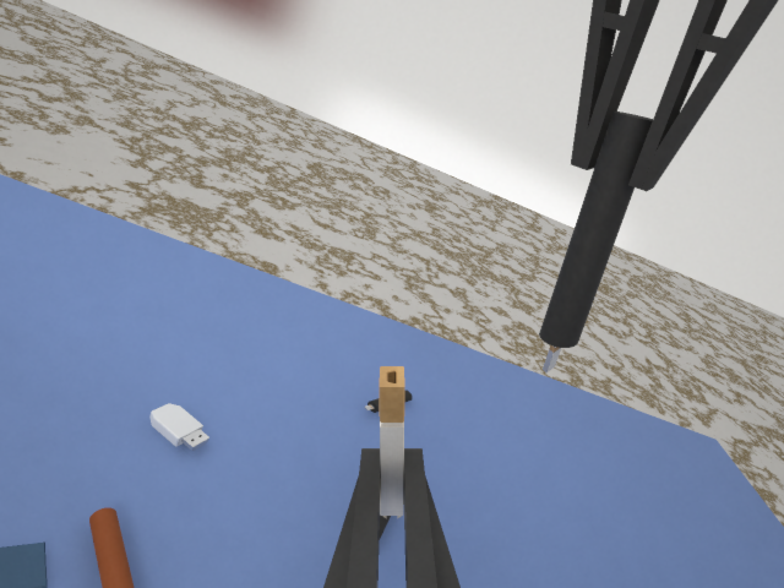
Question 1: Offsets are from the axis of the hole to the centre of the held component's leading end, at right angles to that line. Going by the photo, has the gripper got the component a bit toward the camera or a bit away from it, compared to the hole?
A bit away from the camera, 5 mm.
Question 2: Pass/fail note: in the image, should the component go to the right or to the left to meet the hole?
To the left
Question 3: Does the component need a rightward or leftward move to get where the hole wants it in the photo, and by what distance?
Leftward, 32 mm
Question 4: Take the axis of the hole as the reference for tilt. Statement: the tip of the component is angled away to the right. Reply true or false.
false
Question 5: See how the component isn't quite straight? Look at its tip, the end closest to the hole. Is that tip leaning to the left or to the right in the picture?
Left
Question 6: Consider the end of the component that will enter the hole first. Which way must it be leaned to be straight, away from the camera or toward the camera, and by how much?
Away from the camera, 2°
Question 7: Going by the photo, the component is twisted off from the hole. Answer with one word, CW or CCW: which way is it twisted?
CW
